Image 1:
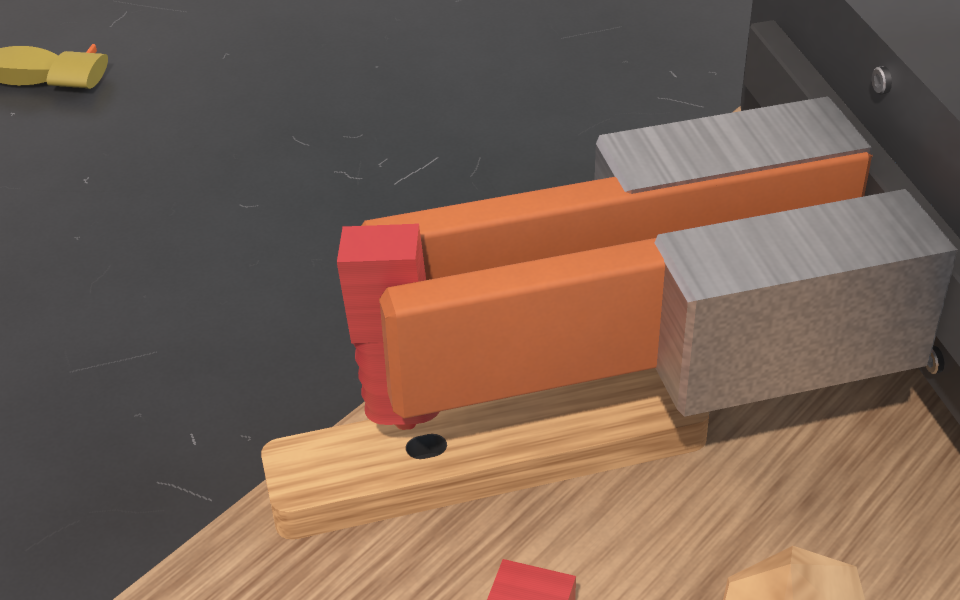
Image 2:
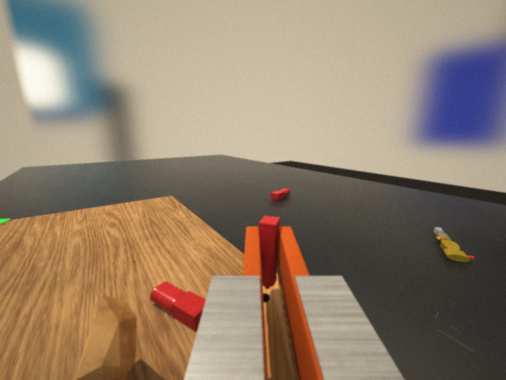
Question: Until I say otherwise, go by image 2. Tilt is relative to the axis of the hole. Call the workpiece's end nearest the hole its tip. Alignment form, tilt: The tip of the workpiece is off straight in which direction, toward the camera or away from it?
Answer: The tip is off straight by 2° toward the camera.
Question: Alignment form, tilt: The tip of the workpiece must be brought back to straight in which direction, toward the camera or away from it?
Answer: The tip must be brought back 2° away from the camera.
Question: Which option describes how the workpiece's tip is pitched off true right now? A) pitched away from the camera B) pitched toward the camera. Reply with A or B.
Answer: B
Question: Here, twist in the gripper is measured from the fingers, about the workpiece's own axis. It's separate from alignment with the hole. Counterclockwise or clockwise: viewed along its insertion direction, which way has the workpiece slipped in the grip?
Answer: It has slipped clockwise in the grip.
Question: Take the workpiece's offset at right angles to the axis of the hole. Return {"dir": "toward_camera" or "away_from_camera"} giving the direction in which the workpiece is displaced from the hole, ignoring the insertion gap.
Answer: {"dir": "away_from_camera"}
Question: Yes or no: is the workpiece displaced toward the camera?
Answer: No
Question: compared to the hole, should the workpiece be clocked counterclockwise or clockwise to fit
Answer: counterclockwise
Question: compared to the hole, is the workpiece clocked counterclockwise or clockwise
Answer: clockwise
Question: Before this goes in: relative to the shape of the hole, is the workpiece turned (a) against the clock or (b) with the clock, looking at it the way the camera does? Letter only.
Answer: b
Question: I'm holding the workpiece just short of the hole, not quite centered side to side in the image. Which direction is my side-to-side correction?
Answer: Leftward.
